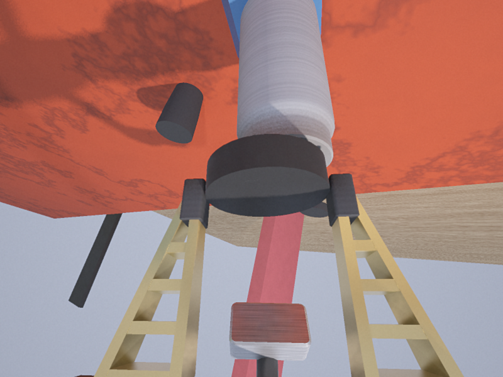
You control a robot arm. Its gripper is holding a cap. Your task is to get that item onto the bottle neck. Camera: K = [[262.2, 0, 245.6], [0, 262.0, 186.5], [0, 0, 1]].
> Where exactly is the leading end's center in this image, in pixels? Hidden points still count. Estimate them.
(265,168)

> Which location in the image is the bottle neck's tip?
(286,162)

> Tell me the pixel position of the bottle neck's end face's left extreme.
(243,165)

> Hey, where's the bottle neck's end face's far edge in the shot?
(285,181)

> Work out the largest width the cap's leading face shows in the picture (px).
118

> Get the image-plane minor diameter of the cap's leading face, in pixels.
59

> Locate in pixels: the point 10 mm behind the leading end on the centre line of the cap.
(266,190)

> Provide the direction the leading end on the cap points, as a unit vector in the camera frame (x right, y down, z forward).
[-0.01, -0.90, 0.43]

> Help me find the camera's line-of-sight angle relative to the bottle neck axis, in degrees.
60

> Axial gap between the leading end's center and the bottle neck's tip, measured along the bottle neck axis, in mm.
8.5 mm

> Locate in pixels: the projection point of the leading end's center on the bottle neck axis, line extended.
(287,179)

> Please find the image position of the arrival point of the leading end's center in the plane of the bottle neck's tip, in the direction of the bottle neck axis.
(264,151)

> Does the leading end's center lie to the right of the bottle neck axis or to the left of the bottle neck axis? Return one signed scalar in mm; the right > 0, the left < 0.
-9.1

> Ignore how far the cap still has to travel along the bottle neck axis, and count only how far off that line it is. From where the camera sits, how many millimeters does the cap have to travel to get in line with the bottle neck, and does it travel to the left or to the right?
9.1 mm, to the right

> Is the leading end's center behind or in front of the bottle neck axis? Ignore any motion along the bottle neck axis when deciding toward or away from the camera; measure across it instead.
in front

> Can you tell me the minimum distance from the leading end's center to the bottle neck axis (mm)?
14.1
